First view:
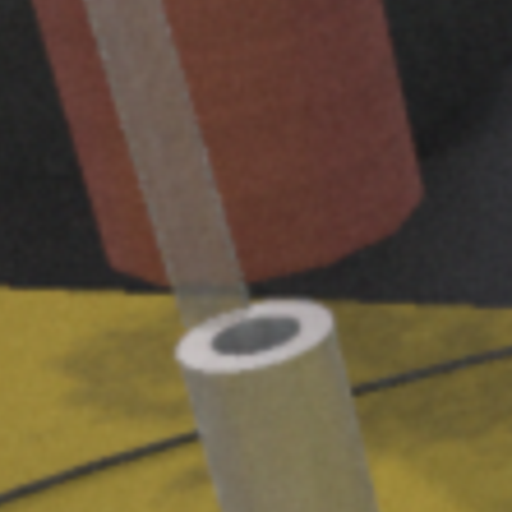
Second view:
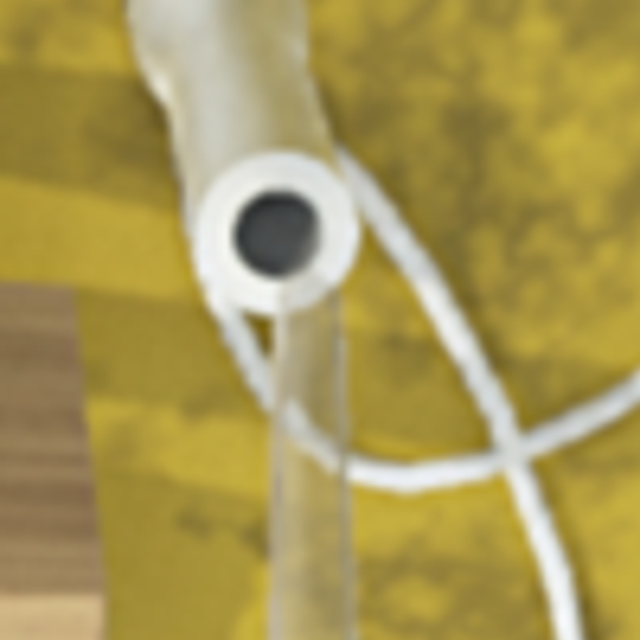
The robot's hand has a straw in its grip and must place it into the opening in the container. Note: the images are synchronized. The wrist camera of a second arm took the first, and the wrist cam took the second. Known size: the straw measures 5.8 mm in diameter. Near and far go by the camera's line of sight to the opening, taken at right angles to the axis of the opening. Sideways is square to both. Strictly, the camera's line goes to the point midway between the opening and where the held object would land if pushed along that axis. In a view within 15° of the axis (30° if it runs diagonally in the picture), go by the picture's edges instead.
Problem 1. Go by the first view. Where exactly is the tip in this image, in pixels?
(218, 317)
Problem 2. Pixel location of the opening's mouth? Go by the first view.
(255, 335)
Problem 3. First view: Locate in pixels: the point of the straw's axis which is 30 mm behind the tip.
(128, 19)
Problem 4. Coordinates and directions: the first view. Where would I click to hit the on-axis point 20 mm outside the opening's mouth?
(208, 152)
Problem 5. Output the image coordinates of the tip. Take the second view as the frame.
(308, 305)
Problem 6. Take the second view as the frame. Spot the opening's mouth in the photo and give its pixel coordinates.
(277, 235)
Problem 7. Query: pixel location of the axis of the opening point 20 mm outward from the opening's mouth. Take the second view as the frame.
(309, 352)
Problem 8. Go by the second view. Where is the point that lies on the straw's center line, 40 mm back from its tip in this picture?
(312, 562)
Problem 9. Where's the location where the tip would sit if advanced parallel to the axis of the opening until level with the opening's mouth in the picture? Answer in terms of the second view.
(301, 280)
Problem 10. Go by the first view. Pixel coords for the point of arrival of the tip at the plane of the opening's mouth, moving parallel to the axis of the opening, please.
(229, 358)
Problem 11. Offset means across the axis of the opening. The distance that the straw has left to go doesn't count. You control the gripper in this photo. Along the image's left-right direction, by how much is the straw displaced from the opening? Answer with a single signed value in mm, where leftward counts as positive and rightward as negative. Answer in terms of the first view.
+3 mm
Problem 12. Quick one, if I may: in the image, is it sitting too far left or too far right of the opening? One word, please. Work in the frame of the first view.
left
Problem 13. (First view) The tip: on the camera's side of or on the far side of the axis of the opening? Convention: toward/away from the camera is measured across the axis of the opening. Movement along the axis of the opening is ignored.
Camera's side
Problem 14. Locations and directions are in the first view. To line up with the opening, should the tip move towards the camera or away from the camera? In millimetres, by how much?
Away, 4 mm
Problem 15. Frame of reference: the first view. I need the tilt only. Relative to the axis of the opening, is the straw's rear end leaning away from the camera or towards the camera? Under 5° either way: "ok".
Away
